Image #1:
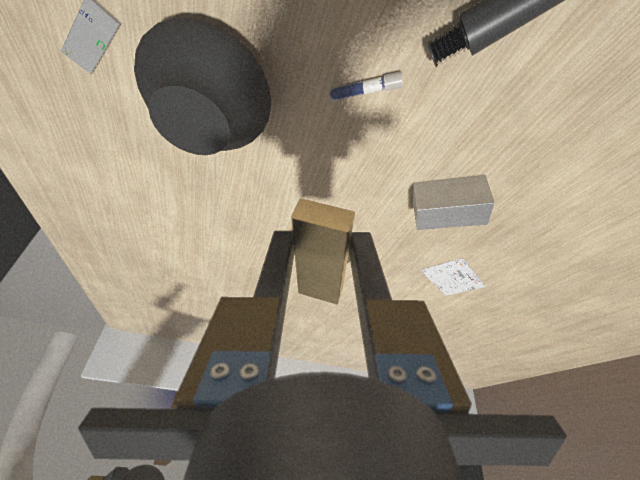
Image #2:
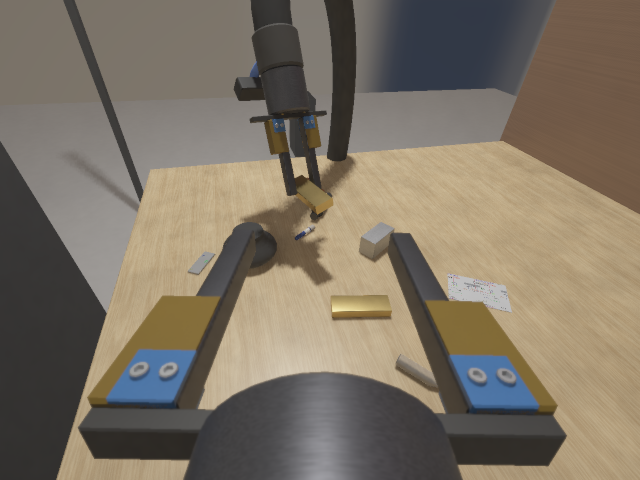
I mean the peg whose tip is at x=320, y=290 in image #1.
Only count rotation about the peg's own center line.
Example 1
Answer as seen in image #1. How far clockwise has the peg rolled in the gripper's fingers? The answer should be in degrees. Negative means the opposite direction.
17

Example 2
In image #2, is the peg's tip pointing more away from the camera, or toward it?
toward

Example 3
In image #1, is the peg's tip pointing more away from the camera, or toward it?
away
